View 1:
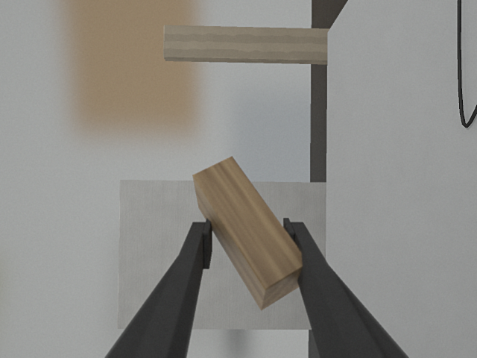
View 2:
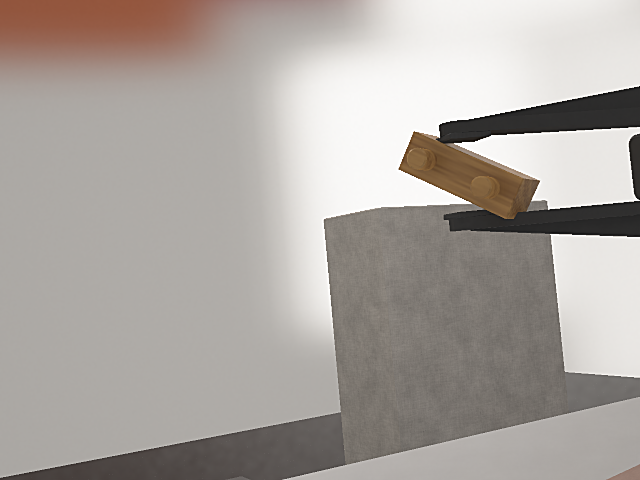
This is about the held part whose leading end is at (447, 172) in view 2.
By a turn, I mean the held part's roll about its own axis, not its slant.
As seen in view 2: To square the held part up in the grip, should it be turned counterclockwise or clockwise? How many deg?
counterclockwise, 31 degrees
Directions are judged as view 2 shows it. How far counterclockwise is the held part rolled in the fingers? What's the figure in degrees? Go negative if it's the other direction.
-31
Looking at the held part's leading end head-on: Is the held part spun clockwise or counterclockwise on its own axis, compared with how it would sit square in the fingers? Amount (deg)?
clockwise, 31 degrees
